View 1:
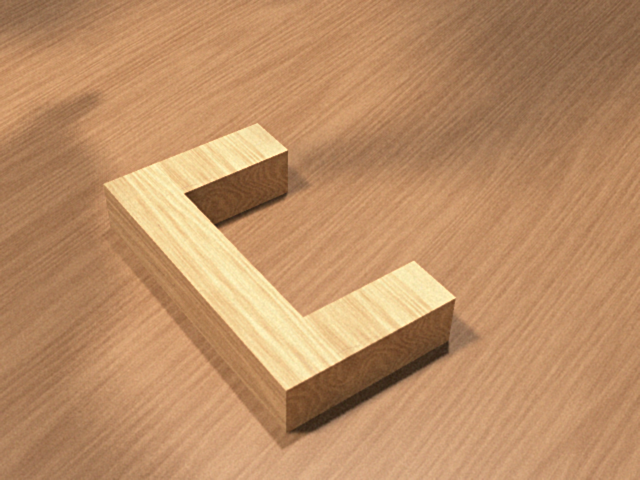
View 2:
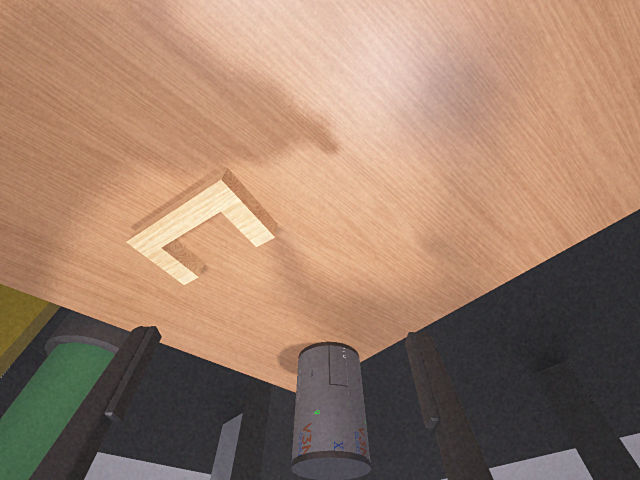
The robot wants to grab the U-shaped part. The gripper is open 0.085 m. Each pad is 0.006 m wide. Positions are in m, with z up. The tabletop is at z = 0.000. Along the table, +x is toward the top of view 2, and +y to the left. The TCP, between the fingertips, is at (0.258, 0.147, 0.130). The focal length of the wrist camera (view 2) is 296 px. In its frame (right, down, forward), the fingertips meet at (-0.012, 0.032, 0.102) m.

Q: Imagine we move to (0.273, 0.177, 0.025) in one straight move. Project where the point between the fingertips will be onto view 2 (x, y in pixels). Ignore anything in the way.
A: (249, 162)

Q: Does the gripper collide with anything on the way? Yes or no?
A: No

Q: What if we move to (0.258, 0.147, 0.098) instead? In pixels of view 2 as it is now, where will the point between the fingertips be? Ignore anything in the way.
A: (291, 269)

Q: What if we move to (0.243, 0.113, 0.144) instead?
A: (383, 395)

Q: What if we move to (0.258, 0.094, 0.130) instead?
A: (439, 334)

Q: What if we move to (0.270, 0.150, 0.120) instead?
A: (275, 289)

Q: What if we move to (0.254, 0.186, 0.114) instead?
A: (192, 303)

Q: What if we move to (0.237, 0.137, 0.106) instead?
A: (316, 314)

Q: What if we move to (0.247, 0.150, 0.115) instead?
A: (282, 318)

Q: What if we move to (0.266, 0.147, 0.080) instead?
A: (293, 229)
